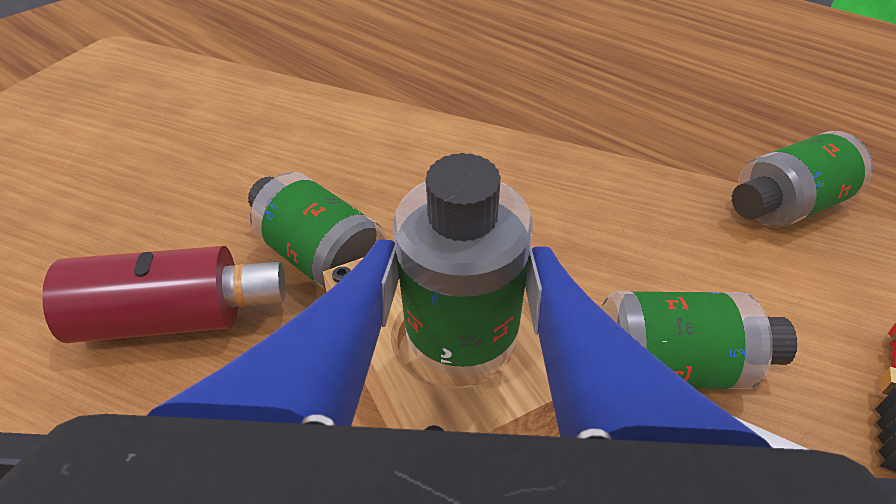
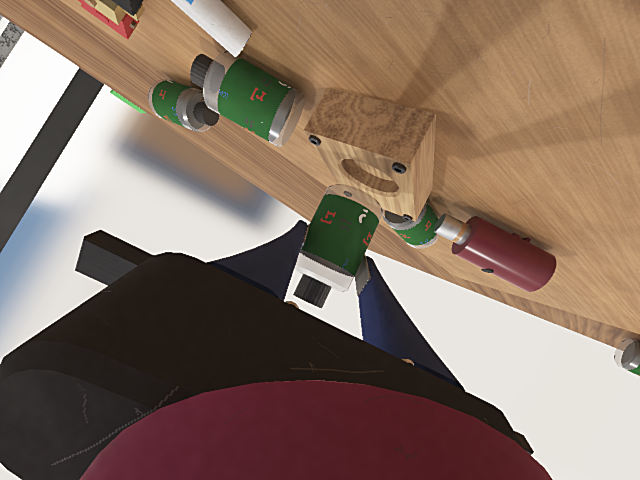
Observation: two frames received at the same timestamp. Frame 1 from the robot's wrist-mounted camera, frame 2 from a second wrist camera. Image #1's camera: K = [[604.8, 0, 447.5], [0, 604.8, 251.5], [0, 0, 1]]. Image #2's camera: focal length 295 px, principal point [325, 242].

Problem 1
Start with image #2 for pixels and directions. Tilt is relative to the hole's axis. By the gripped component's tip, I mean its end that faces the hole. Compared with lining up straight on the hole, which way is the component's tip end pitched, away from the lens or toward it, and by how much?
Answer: Away from the lens, 5.0°
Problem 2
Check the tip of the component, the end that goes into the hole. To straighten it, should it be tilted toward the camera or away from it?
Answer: Toward the camera
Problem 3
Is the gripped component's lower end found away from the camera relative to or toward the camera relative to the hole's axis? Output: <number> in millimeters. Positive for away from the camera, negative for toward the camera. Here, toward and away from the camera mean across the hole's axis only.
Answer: -11.0
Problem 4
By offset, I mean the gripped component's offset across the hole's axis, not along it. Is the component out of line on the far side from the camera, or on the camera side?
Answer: On the camera side, 11.0 mm.
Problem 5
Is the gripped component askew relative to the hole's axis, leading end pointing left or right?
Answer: left
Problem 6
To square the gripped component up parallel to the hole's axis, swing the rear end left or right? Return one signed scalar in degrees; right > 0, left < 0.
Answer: -2.2
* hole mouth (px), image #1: [453, 335]
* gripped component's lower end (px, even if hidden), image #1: [462, 329]
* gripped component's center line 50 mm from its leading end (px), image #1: [462, 214]
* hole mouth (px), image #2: [368, 179]
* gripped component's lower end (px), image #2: [356, 198]
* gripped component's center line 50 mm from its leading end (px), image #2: [317, 280]
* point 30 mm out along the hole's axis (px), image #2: [344, 223]
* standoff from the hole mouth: 16.6 mm
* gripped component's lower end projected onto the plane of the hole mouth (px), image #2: [369, 172]
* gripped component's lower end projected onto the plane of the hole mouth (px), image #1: [460, 362]
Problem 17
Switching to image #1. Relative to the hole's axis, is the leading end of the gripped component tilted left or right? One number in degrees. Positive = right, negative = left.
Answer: 1.4
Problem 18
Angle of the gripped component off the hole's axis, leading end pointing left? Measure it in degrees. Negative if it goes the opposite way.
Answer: -1.4
